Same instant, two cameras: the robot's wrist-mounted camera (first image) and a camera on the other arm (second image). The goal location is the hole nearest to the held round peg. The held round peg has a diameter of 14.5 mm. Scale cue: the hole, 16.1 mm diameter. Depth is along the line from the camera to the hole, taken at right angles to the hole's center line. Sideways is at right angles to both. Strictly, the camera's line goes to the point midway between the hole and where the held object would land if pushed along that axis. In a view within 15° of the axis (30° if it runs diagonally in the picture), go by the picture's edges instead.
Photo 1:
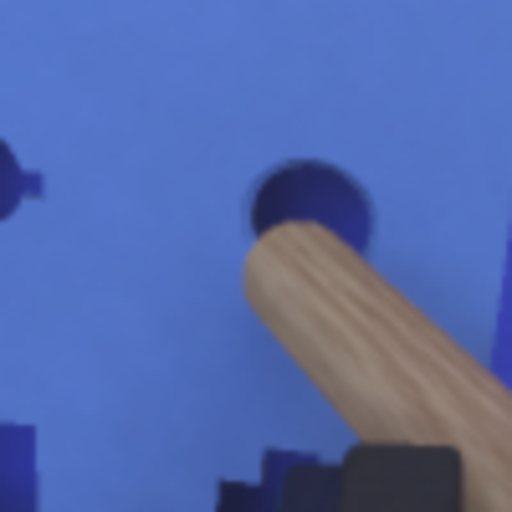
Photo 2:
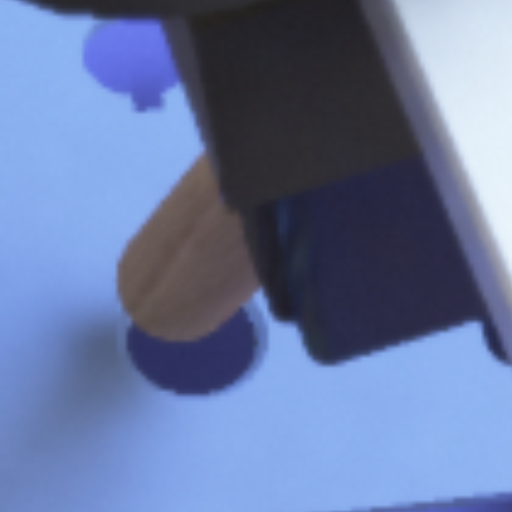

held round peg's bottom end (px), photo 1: (298, 276)
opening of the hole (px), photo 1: (310, 225)
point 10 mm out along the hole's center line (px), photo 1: (299, 251)
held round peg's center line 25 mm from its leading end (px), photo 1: (357, 338)
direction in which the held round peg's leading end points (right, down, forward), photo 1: [-0.44, -0.38, 0.82]
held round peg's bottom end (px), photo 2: (176, 280)
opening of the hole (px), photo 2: (192, 334)
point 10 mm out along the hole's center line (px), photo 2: (195, 288)
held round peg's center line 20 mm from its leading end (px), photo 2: (215, 241)
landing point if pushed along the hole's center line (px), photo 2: (172, 339)
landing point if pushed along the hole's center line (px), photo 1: (311, 242)

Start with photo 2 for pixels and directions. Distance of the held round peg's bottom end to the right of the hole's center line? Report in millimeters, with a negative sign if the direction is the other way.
-2.3

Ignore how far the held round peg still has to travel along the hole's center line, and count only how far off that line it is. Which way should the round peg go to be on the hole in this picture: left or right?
right

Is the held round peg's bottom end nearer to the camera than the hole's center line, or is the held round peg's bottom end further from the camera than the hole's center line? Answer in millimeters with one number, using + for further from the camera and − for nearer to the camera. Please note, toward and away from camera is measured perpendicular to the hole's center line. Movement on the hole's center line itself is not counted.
-0.8

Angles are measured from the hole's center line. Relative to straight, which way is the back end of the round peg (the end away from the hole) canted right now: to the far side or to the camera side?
Camera side

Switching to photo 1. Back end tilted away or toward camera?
toward

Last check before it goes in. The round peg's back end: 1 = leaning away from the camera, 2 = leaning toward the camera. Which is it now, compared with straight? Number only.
2
